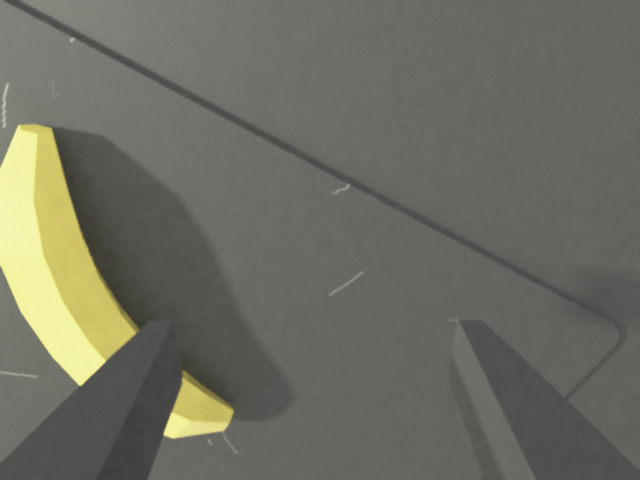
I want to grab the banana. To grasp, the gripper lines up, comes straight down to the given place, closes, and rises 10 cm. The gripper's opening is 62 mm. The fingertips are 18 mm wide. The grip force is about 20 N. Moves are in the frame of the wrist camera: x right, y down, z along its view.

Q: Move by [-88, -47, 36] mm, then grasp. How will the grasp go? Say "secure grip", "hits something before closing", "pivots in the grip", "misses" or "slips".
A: secure grip
